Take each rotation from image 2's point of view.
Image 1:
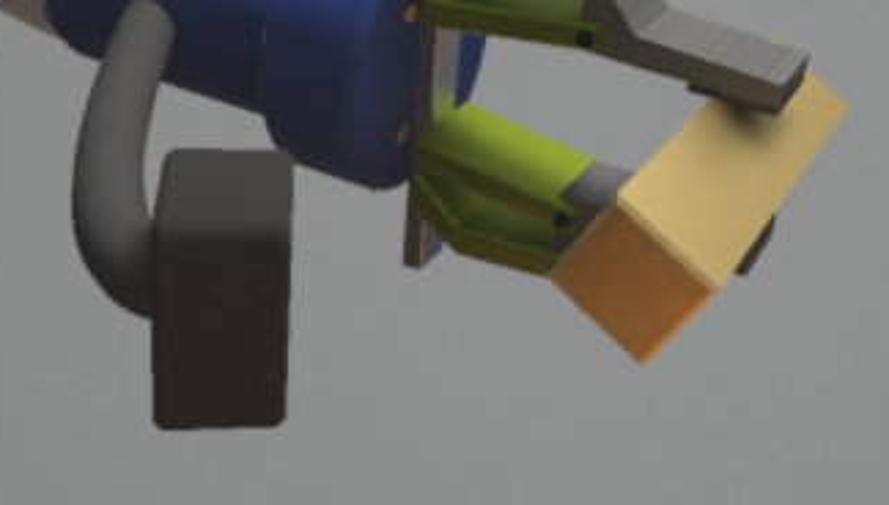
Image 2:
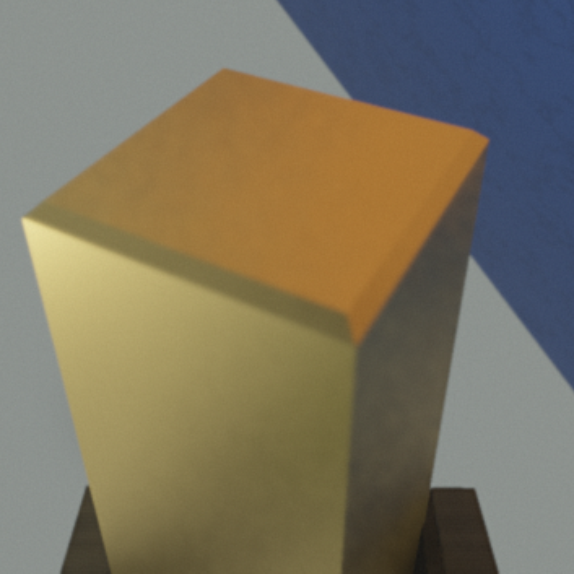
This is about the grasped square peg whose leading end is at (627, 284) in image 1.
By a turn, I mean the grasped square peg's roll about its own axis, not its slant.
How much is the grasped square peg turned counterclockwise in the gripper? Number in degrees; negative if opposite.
-29

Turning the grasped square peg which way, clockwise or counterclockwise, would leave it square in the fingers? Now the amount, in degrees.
counterclockwise, 29 degrees

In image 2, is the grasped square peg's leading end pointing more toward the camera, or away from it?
toward
